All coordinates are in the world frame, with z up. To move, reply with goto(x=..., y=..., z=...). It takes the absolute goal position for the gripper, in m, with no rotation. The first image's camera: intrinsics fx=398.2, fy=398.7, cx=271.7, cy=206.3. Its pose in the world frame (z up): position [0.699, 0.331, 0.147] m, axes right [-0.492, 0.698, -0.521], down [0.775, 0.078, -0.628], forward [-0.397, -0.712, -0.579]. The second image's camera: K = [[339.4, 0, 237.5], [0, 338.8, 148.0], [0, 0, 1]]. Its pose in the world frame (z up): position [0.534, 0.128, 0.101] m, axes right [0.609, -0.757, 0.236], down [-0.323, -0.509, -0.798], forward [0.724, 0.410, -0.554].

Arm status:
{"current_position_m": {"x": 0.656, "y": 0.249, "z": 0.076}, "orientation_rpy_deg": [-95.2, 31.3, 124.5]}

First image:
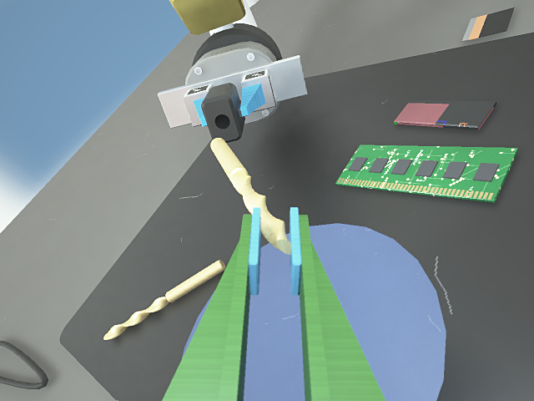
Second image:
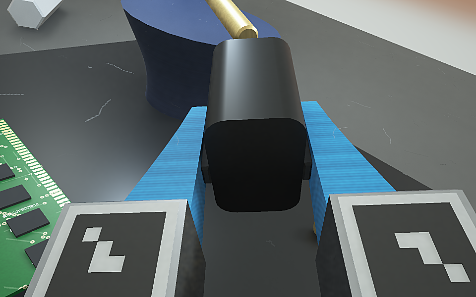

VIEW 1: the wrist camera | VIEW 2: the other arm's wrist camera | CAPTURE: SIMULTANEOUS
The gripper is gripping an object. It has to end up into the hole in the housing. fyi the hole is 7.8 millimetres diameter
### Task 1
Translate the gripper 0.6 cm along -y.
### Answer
goto(x=0.656, y=0.243, z=0.076)

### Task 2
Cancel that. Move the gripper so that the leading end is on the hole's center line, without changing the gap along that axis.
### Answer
goto(x=0.656, y=0.249, z=0.078)
